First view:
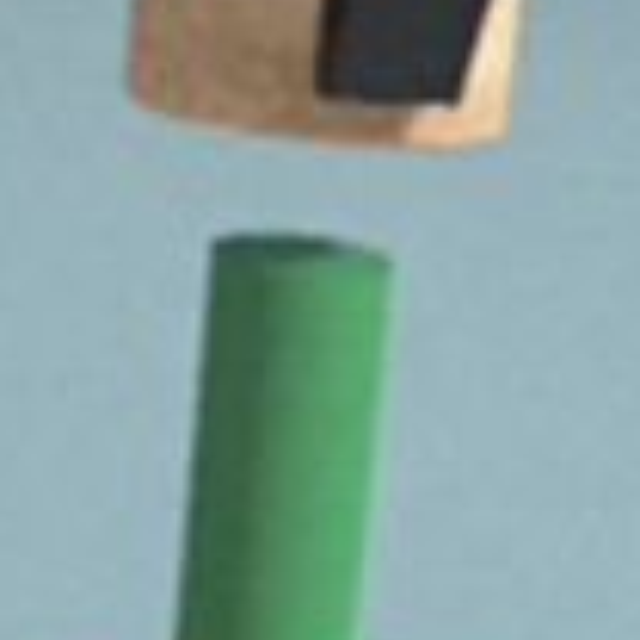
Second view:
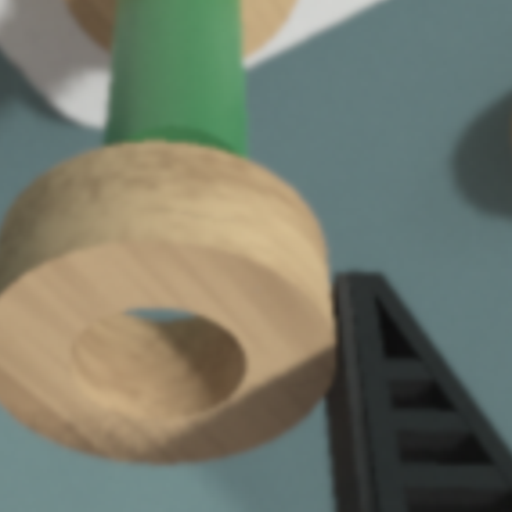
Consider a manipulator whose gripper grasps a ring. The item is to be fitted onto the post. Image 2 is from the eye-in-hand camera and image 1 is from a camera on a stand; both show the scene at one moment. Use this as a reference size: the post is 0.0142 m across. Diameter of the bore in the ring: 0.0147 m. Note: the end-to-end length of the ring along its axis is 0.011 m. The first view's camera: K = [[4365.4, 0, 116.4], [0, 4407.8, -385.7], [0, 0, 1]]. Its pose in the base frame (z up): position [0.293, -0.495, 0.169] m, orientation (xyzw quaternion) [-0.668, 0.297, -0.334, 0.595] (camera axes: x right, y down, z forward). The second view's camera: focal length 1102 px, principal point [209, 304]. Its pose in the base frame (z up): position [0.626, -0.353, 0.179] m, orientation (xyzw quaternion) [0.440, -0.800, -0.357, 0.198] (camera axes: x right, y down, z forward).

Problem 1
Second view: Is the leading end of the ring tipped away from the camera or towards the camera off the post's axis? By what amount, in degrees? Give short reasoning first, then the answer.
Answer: Leading end at [161, 266]
10 mm back along its center line: [158, 352]
If it were straight, that would be at [158, 352]
The difference has a component of 0.0 px away from the camera
At about 7.59 px/mm, that's 0.0 / 7.59 = 0.0 mm
Its tail end leans asin(0.0 / 10) = 0° that way
Answer: 0°
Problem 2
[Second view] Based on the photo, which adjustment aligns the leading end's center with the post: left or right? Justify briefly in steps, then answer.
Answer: Leading end at [161, 266], post at [174, 184]
Gap along the axis ≈ 11.0 mm
Pushed straight on, it lands at [164, 183]
Its miss has a component of 9.9 px left
Scale that way ≈ 10.46 px/mm
Offset = 9.9 / 10.46 = 0.9 mm
Answer: right
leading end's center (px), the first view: [312, 108]
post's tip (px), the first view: [302, 254]
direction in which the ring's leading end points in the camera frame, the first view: [-0.09, 0.99, 0.07]
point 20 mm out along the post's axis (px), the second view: [170, 343]
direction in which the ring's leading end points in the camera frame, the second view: [0.00, -0.74, 0.67]
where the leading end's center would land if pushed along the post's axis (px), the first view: [298, 251]
